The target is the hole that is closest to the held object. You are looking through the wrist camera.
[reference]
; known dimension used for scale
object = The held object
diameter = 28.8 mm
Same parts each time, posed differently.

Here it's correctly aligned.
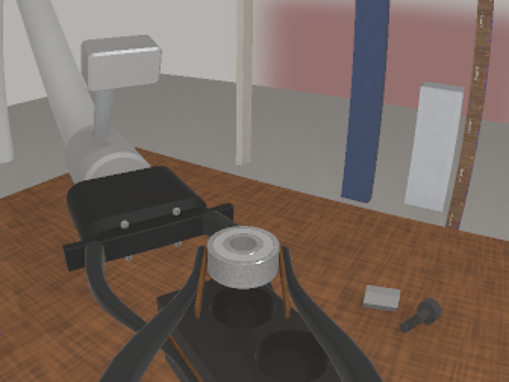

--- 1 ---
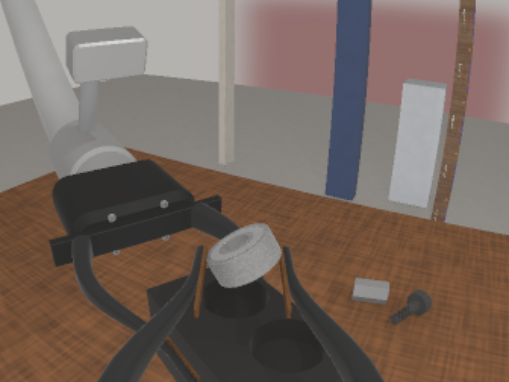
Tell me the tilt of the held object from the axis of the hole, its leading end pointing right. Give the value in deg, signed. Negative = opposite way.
+28
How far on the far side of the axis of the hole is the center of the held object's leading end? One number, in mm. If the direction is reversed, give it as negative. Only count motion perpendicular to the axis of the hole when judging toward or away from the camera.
-1
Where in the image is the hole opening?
(234, 296)

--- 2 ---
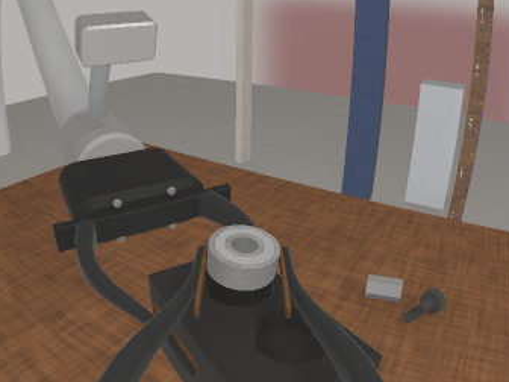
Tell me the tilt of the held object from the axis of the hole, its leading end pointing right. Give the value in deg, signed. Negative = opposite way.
-6
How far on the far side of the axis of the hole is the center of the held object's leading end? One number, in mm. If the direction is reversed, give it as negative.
+4
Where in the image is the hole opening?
(239, 283)
